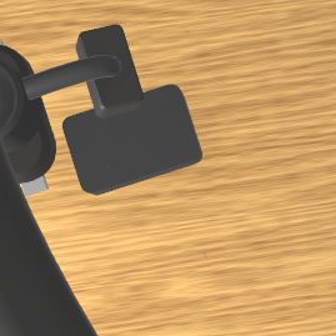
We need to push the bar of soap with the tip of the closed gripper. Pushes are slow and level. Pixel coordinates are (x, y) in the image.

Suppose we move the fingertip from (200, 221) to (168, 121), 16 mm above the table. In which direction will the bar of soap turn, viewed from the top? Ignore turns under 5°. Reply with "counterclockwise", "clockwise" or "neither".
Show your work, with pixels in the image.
In the image, it goes mostly up.
The center of mass is at (133, 140).
The push's line passes right of the center of mass.
Pushing up, right of the center of mass, turns it counterclockwise.
Answer: counterclockwise
